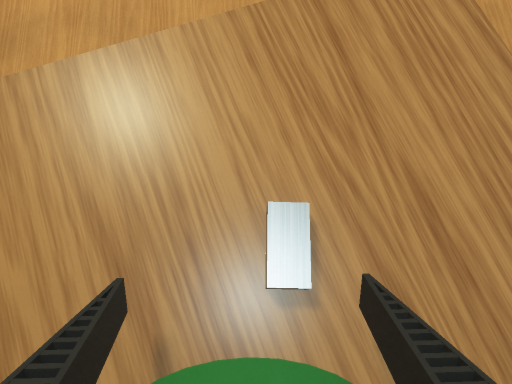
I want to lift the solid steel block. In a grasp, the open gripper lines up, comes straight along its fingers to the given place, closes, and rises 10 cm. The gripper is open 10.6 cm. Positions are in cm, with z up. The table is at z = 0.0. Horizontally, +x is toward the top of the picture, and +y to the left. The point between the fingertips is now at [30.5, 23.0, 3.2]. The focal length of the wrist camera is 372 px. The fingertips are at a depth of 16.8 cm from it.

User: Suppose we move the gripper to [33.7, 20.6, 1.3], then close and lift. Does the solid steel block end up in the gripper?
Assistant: Yes
